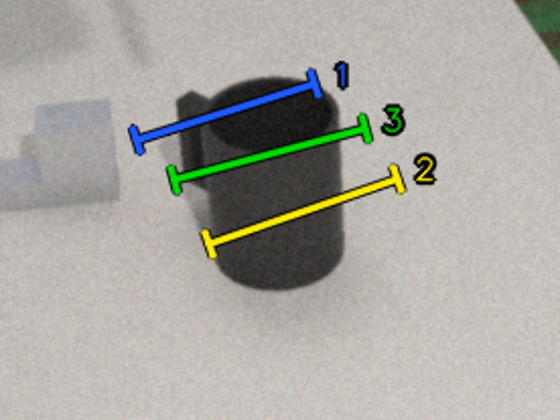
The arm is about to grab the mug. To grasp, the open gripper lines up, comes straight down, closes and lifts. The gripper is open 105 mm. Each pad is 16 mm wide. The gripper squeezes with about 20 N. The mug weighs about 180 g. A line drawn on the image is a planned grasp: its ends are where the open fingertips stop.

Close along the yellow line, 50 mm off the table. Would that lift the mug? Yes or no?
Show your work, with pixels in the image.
Open fingertips: [209, 244] and [397, 179]
Way in: clear.
The fingers overlap it by 36 mm from their tips.
They meet a corner or a slope.
That's too steep for friction to hold.
Answer: No
